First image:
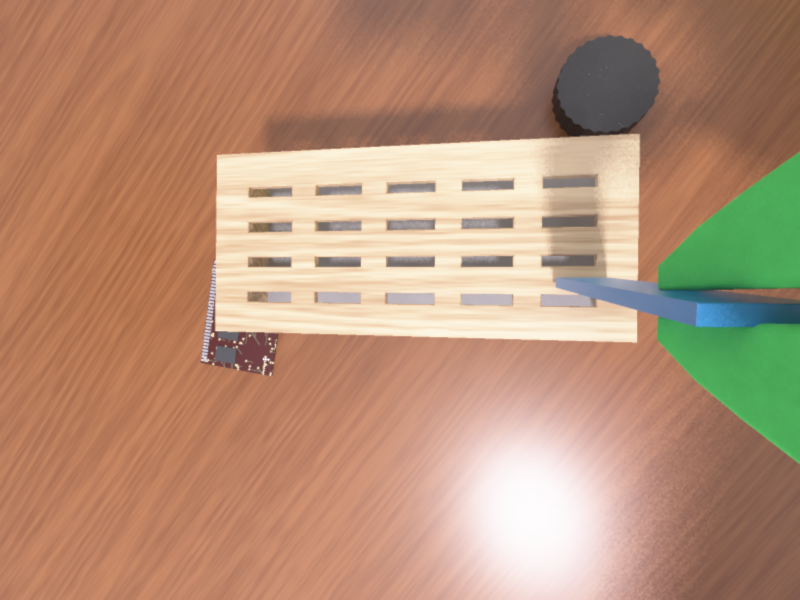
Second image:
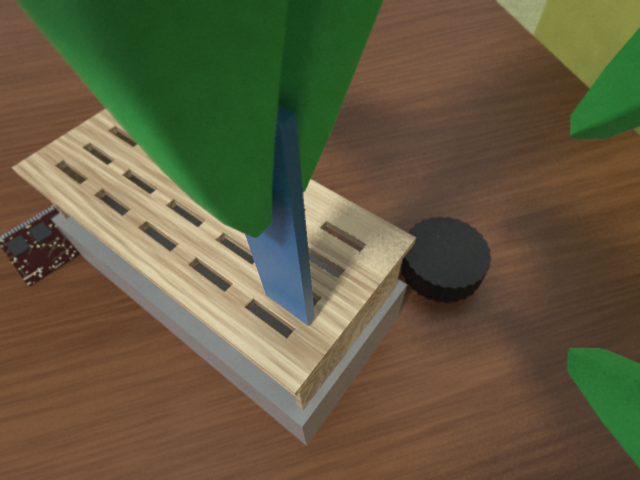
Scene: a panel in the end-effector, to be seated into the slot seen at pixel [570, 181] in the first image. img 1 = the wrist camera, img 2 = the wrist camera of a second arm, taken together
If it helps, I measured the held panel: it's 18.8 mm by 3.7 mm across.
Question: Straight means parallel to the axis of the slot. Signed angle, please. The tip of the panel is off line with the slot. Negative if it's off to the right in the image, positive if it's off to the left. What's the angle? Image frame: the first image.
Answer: 4°

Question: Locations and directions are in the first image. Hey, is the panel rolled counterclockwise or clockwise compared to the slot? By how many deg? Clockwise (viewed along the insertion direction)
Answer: 0°

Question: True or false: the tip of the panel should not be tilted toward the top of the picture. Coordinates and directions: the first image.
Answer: True

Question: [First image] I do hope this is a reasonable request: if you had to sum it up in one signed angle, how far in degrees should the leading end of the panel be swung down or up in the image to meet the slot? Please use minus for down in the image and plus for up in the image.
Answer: -5°

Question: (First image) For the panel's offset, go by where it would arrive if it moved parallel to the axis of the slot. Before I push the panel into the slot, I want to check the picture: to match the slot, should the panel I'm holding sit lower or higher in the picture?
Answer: higher

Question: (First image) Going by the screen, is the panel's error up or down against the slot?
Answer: The error is down on the screen.
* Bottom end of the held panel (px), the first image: (582, 282)
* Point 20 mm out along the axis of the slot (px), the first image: (581, 165)
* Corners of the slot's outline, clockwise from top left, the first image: (542, 176), (598, 174), (598, 186), (542, 188)
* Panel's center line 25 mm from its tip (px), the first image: (606, 286)
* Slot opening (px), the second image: (342, 235)
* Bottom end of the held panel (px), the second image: (290, 306)
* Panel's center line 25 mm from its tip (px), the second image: (283, 277)
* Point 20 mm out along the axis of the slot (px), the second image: (344, 202)
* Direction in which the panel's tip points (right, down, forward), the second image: [0.02, 0.48, 0.88]
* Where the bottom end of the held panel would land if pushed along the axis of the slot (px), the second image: (290, 310)
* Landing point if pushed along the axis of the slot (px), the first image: (580, 282)
